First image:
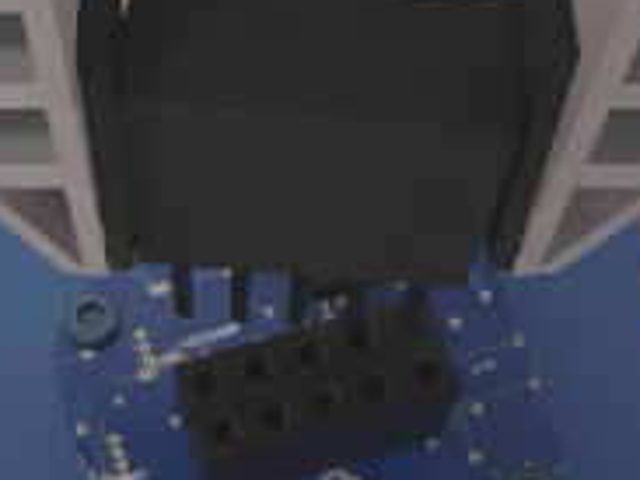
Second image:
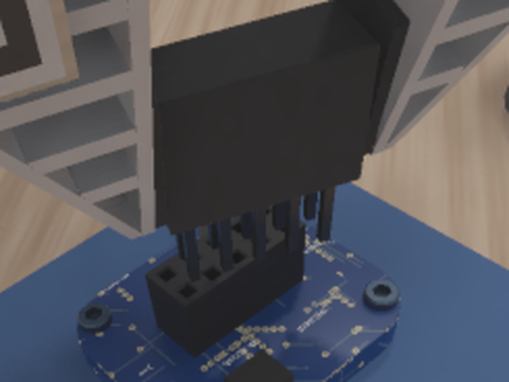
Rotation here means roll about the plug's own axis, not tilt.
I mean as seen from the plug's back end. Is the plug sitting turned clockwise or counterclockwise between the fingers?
clockwise
